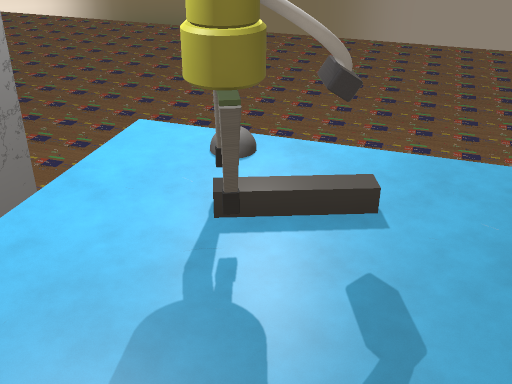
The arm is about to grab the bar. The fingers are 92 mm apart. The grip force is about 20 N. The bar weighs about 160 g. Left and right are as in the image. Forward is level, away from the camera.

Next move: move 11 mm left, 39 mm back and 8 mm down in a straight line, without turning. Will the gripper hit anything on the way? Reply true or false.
true
